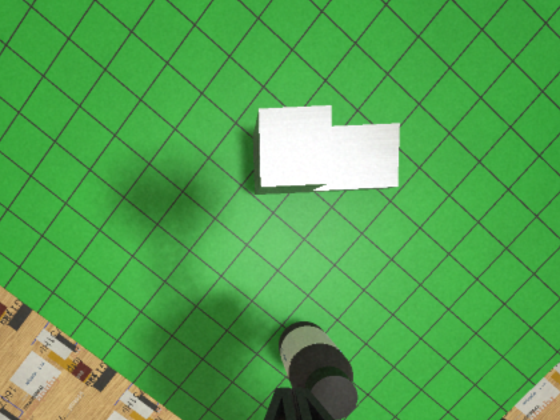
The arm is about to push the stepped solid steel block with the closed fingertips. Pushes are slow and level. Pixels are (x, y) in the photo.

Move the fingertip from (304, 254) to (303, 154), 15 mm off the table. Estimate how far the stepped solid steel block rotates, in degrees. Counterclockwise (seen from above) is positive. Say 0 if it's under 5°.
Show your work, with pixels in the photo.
In the photo, it goes mostly up.
The center of mass is at (306, 157). Projected to the push's height, it's at (303, 160).
The push's line passes through the center of mass.
Pushing up, through the center of mass, slides it with almost no turn.
Answer: 0
